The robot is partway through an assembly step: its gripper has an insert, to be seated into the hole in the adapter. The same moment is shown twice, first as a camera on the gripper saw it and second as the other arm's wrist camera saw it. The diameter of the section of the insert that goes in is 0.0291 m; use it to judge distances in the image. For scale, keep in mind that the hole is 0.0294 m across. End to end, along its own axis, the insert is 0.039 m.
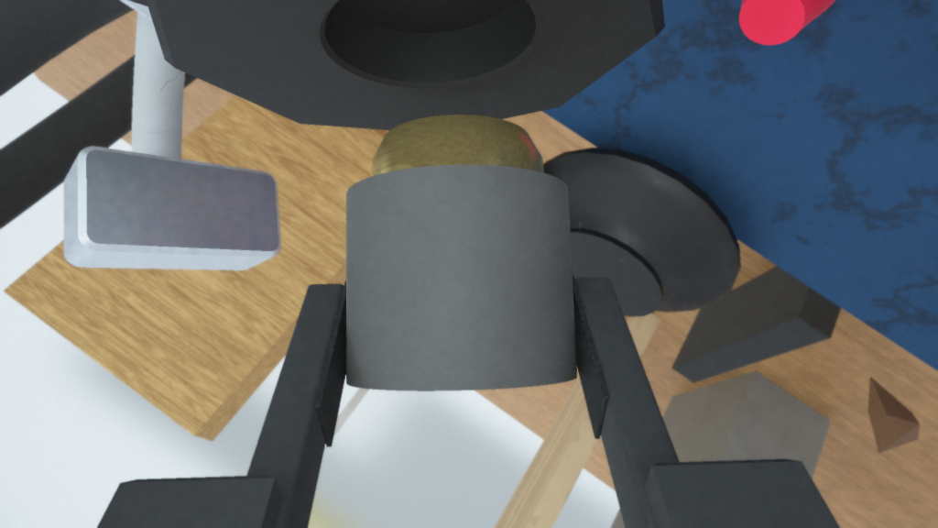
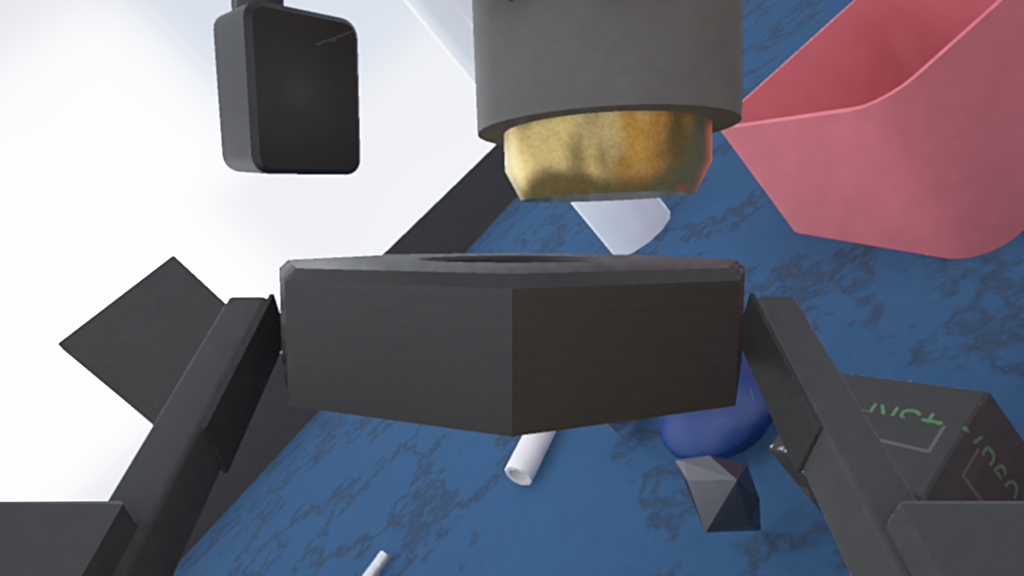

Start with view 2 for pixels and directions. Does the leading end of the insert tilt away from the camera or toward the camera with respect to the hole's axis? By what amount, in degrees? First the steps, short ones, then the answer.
If it were straight, the insert would be seen about 94° from end-on
It's seen about 93° from end-on
Its back end leans 94 - 93 = 1° toward the camera, so its leading end points away from the camera
Final answer: 1 deg away
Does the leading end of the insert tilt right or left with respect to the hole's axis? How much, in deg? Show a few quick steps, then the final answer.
Leading end at (606, 197)
20 mm back along its center line: (603, 55)
If it were straight, that would be at (608, 55)
The difference has a component of 5.1 px left
At about 7.1 px/mm, that's 5.1 / 7.1 = 0.7 mm
Its back end leans asin(0.7 / 20) = 2° that way, so its leading end points right
Final answer: 2 deg right
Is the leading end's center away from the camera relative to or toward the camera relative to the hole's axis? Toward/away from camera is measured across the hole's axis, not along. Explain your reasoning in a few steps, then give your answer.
View 2: leading end at (606, 197), hole at (512, 258)
View 1: leading end at (456, 142), hole at (432, 42)
Let g be the gap along the axis, d the offset away from view 2's camera, and s the offset to the right in view 2
s ≈ 14.3 mm
In view 2 it looks 8.8 mm out along the axis: 1.0 g + 0.04 d = 8.8
In view 1 it looks 3.2 mm across the axis (right is positive): 0.72 d + 0.69 s = 3.2
Solving: g = 9.2 mm, d = -9.3 mm
Final answer: Toward
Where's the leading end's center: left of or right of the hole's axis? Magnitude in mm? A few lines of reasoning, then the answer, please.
Leading end at (606, 197), hole at (512, 258)
Gap along the axis ≈ 9.2 mm
Pushed straight in, it lands at (605, 261)
Its miss has a component of 92.5 px right
Scale that way ≈ 6.46 px/mm
Offset = 92.5 / 6.46 = 14.3 mm
Final answer: 14.3 mm right
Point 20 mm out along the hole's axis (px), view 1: (439, 180)
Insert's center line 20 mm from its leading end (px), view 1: (459, 259)
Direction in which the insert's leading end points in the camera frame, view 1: [-0.03, -0.99, 0.12]
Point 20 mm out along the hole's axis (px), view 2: (512, 134)
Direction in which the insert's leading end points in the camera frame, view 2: [0.04, 0.99, 0.10]
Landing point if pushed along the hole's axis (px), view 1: (453, 90)
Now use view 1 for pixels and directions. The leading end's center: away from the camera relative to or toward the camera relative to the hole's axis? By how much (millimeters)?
16.8 mm away
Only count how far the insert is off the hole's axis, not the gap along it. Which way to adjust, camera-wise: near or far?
Near.
